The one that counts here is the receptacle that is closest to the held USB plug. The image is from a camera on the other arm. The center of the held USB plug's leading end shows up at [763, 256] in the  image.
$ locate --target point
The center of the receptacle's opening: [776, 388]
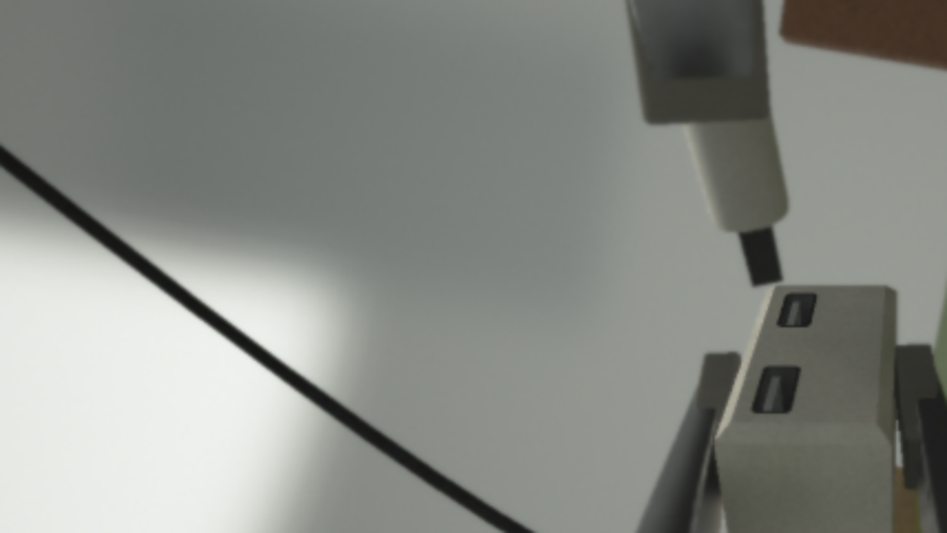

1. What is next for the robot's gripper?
Swing the held USB plug's tail end 6° right and 20° farther from the camera, pivoting on its tip. Twist it 13° clockwise, as seen from its tail end. Then slide it straight in.
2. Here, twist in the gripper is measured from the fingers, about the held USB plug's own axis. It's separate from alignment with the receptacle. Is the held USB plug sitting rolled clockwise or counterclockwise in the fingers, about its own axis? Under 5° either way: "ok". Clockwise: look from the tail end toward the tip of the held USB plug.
ok
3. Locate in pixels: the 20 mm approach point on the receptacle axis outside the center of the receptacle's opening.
[766, 274]
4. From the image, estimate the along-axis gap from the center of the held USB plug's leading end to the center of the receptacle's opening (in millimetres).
22.9 mm
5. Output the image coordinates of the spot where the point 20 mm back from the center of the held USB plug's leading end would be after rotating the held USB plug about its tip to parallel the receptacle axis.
[749, 117]
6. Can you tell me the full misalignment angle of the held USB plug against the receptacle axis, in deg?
21°
